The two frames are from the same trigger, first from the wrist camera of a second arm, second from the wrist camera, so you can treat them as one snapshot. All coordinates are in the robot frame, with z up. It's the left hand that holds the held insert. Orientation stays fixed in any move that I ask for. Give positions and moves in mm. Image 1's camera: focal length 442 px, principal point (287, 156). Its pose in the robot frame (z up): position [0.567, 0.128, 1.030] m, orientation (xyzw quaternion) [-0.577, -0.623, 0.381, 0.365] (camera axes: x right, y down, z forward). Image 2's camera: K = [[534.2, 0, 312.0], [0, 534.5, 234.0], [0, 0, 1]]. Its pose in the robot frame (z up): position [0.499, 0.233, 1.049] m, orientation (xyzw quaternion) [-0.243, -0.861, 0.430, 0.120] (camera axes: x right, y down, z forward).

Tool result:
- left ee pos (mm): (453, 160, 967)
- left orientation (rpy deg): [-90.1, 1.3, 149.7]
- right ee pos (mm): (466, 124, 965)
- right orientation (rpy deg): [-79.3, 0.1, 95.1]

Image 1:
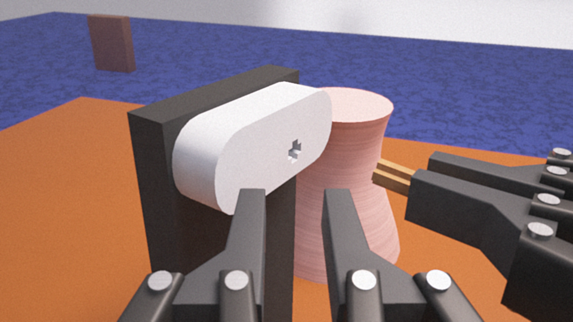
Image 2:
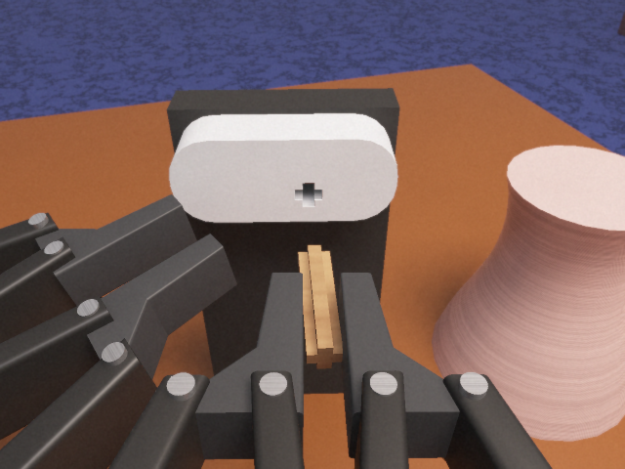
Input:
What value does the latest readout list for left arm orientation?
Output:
[-90.1, 1.3, 149.7]

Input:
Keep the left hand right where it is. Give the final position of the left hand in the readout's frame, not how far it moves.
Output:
(453, 160, 967)
